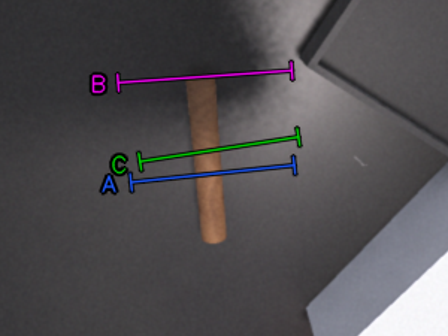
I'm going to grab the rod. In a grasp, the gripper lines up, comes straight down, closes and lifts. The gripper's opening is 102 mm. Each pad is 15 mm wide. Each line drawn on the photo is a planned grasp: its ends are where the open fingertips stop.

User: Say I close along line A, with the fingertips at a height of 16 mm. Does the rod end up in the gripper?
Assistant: No.
